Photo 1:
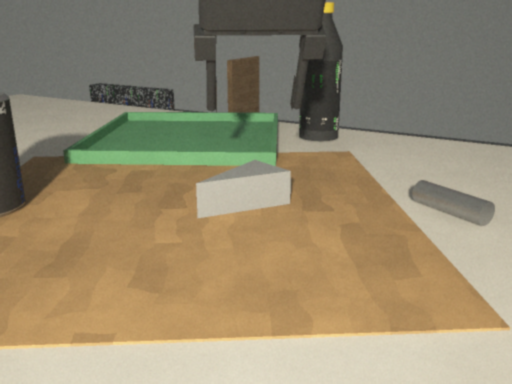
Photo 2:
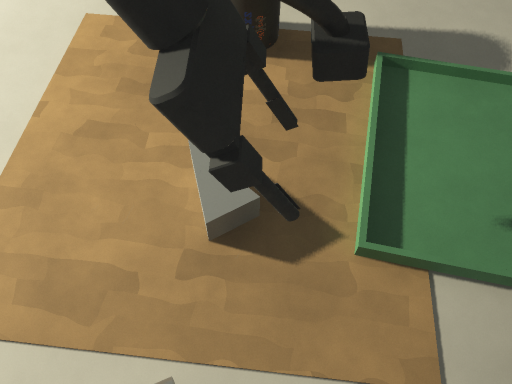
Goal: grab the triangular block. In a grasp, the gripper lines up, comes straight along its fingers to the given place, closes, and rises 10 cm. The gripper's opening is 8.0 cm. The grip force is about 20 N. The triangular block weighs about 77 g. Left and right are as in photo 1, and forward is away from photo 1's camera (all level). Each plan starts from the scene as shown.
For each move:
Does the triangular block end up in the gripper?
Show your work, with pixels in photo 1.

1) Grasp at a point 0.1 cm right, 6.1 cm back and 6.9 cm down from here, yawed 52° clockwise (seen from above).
Open fingertips: [227, 179] and [285, 197]
Their height above the table: 1.5 cm
Way in: clear.
The fingers overlap it by 2.5 cm from their tips.
Width at the pads: 4.3 cm
Once gripped, the pads press on it about 15° from head-on.
Weight: about 77 g
Center of mass: [248, 187]
The pads can hold that.
Answer: Yes.

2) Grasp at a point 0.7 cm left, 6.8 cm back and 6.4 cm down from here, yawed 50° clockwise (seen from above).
Open fingertips: [219, 176] and [278, 193]
Their height above the table: 2.0 cm
Way in: clear.
The fingers overlap it by 1.9 cm from their tips.
Width at the pads: 3.7 cm
Once gripped, the pads press on it about 15° from head-on.
Weight: about 77 g
Center of mass: [248, 187]
The pads can hold that.
Answer: Yes.

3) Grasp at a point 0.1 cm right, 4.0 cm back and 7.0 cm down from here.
Open fingertips: [216, 183] and [293, 180]
Their height above the table: 1.4 cm
Way in: clear.
The fingers overlap it by 2.6 cm from their tips.
They meet a corner or a slope.
That's too steep for friction to hold.
Answer: No.

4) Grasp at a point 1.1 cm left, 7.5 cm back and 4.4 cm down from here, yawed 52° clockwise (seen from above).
Open fingertips: [214, 159] and [273, 175]
Their height above the table: 4.0 cm
Way in: clear.
Between the pads: nothing. They close 0.4 cm short of it.
Answer: No.

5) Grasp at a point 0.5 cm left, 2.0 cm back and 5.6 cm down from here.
Open fingertips: [212, 164] and [286, 162]
Their height above the table: 2.8 cm
Way in: clear.
The fingers overlap it by 1.0 cm from their tips.
They meet a corner or a slope.
That's too steep for friction to hold.
Answer: No.

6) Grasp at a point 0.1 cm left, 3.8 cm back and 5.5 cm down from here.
Open fingertips: [214, 168] and [291, 165]
Their height above the table: 3.0 cm
Way in: clear.
The fingers overlap it by 0.9 cm from their tips.
They meet a corner or a slope.
That's too steep for friction to hold.
Answer: No.
